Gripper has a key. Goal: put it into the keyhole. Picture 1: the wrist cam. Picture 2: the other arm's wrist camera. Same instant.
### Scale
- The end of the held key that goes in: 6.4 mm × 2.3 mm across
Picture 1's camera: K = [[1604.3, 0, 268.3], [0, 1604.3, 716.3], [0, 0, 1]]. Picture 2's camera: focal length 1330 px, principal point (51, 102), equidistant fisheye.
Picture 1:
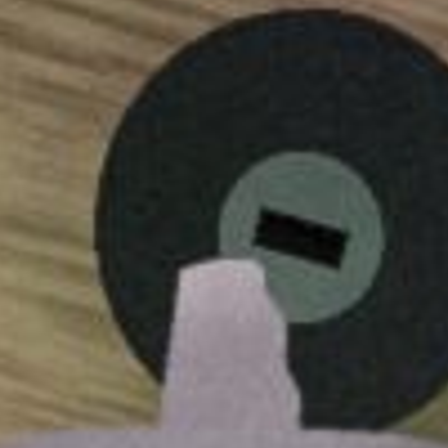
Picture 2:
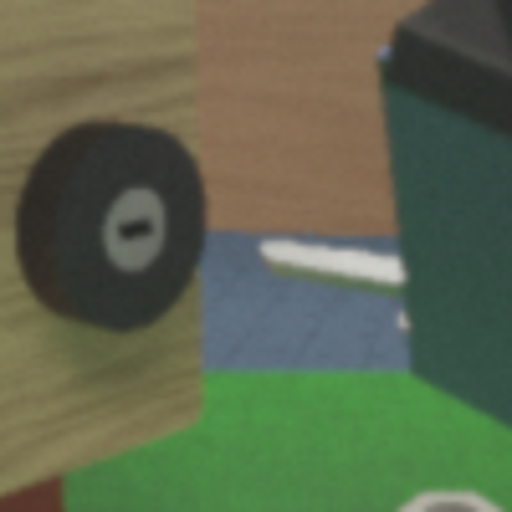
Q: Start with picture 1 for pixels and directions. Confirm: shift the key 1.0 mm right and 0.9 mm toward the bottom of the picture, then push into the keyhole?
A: No. Tilt the key's rear end 8° left and 5° toward the top of the picture, pivoting on its tip. Roll it 13° clockwise, as seen from its rear end. Then make that move, and slide it straight in.
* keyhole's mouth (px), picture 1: (300, 238)
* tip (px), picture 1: (236, 278)
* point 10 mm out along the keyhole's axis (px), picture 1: (285, 256)
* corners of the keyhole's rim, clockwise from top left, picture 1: (261, 206), (350, 232), (339, 270), (251, 245)
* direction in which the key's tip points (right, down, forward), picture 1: [-0.01, -0.47, 0.88]
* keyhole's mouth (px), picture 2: (135, 229)
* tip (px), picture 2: (264, 252)
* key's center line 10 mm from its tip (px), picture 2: (329, 264)
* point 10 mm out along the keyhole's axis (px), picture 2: (183, 238)
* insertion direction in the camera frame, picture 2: [-0.65, -0.07, 0.76]
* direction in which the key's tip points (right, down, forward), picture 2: [-0.76, -0.09, 0.65]
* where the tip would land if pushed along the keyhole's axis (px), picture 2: (129, 226)
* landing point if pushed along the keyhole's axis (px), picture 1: (287, 226)

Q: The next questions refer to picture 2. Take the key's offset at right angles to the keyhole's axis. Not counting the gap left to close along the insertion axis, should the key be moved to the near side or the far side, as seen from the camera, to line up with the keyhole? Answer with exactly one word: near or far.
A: far

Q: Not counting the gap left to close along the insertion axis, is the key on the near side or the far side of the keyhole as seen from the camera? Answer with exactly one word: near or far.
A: near
